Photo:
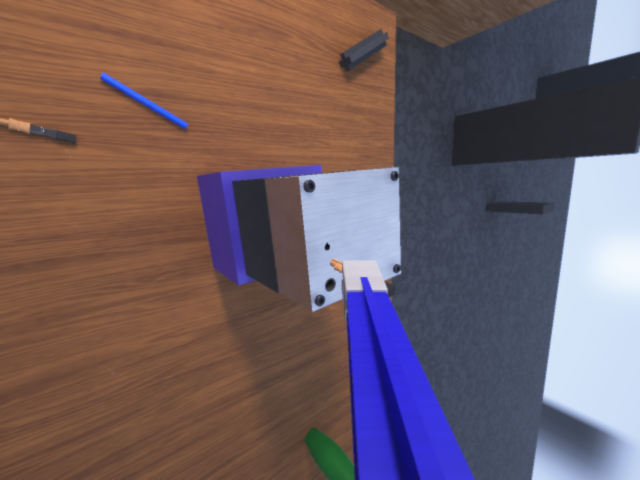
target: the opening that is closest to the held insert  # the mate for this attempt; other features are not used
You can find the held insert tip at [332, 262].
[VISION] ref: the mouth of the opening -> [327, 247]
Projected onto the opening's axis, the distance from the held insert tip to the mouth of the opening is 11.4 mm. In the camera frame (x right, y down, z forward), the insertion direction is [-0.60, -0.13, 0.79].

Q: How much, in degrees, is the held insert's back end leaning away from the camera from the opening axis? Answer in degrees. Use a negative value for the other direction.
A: +4
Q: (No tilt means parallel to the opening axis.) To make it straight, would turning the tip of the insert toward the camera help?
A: No
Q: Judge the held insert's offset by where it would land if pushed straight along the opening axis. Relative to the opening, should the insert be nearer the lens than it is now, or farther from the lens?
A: Farther
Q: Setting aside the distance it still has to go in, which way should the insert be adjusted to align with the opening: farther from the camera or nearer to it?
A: Farther
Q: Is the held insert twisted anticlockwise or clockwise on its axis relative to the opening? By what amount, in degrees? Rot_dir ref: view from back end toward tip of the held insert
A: Can't tell exactly from this view: probably between 19 deg clockwise and 20 deg anticlockwise. A closer look or another angle would help.
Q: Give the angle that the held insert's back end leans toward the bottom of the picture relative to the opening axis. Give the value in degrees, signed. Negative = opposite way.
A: +7
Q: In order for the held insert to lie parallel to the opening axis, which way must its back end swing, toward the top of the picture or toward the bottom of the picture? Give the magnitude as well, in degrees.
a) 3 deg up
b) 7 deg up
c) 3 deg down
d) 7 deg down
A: b
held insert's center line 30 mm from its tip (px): [374, 284]
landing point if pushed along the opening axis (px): [319, 258]
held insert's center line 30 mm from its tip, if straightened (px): [374, 275]
